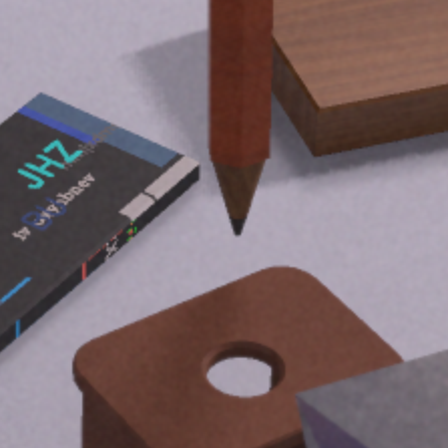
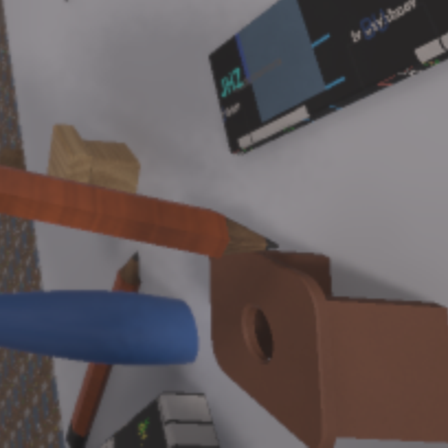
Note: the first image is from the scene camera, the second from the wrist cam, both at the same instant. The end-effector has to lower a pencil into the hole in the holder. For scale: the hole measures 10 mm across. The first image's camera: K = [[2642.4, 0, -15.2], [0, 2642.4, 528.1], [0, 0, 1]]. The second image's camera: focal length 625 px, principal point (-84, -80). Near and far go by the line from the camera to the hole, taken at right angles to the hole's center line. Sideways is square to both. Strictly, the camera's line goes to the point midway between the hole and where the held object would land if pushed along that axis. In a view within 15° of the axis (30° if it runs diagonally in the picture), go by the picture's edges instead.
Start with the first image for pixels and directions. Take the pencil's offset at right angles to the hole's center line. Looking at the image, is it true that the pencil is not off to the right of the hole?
Yes

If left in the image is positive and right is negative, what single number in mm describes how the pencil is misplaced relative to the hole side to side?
+2 mm

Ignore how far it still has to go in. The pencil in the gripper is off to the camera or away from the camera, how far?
Away from the camera, 25 mm.

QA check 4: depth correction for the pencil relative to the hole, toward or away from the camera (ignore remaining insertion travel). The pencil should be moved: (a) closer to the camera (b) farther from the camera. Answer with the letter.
a

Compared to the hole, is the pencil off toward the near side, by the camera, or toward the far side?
Toward the far side, 25 mm.

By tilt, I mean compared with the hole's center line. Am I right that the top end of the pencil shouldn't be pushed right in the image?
No

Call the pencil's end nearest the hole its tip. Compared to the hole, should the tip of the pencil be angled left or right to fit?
Left.

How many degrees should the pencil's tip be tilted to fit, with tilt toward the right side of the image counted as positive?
-3°

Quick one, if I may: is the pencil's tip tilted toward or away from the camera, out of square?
Toward
